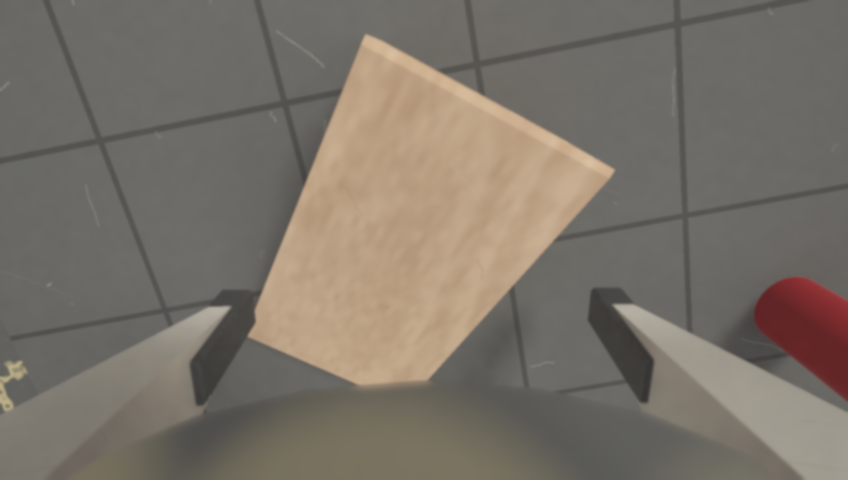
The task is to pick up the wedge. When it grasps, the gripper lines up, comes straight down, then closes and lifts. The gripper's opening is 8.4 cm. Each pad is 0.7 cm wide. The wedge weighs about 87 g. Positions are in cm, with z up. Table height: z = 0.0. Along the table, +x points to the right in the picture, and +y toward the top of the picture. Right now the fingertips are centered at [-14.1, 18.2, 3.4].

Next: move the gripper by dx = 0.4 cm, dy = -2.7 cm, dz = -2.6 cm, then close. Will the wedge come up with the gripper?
No.

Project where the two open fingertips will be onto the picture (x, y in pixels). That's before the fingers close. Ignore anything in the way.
[298, 347] and [567, 345]

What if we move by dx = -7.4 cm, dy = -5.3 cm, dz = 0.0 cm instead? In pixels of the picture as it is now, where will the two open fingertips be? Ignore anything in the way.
[12, 476] and [310, 474]
